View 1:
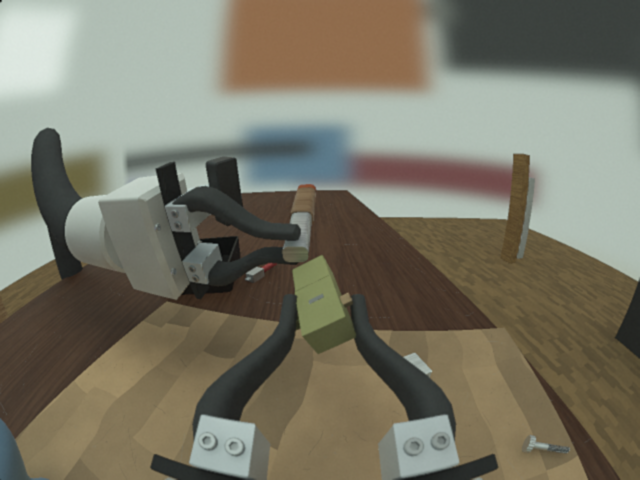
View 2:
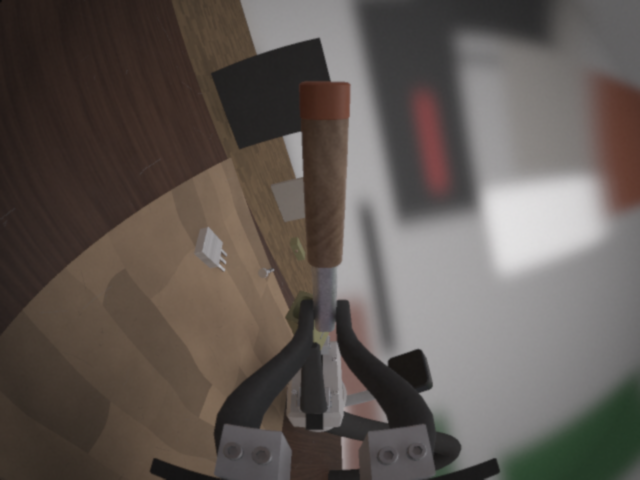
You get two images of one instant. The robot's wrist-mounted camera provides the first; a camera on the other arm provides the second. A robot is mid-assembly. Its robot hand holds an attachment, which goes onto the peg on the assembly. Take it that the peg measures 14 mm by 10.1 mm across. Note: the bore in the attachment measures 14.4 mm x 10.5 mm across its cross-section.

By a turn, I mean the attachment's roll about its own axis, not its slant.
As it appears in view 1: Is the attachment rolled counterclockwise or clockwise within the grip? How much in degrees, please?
Counterclockwise, 25°

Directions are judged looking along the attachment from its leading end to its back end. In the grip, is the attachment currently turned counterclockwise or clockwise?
Clockwise

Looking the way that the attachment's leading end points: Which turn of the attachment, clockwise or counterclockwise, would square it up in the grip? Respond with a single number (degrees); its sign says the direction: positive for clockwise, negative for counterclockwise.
25

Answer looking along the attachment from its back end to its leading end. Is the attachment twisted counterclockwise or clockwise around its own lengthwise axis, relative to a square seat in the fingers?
Counterclockwise
